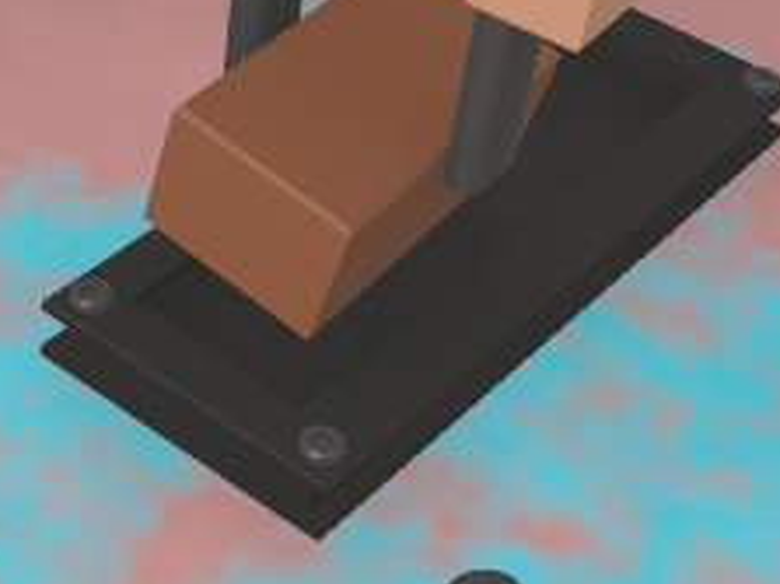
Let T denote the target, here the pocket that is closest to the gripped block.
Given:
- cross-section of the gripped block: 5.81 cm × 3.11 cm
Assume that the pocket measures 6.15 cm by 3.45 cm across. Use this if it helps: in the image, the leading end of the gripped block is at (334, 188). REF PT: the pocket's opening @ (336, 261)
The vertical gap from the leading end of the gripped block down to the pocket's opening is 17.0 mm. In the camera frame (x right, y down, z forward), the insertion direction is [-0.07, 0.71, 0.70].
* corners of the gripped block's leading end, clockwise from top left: (149, 221), (360, 60), (504, 159), (305, 337)
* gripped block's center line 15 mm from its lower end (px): (362, 118)
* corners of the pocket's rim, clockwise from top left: (130, 299), (366, 137), (528, 226), (301, 408)
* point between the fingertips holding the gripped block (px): (365, 116)
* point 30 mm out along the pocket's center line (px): (361, 109)
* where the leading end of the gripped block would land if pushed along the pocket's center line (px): (321, 272)
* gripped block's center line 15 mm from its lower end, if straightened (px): (347, 109)
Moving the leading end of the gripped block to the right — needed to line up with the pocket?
yes
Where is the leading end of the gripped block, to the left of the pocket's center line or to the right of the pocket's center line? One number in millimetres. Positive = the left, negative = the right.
+2.0
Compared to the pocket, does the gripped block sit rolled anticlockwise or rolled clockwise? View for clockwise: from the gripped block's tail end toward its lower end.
anticlockwise
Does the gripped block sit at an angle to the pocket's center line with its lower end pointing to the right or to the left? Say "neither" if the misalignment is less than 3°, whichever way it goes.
left
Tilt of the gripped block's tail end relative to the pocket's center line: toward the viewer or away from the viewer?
toward
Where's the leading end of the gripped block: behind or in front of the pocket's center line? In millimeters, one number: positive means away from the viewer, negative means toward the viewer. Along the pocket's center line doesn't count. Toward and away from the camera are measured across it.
-3.3
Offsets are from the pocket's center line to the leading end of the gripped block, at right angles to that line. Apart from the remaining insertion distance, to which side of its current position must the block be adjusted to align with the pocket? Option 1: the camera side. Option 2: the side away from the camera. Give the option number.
2
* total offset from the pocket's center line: 3.8 mm
